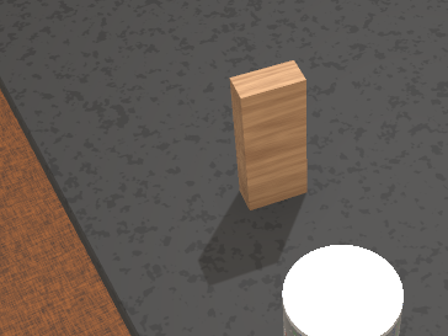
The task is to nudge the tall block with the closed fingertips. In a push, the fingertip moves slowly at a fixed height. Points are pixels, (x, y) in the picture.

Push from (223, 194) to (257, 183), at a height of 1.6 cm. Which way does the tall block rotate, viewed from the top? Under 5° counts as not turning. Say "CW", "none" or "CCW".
none
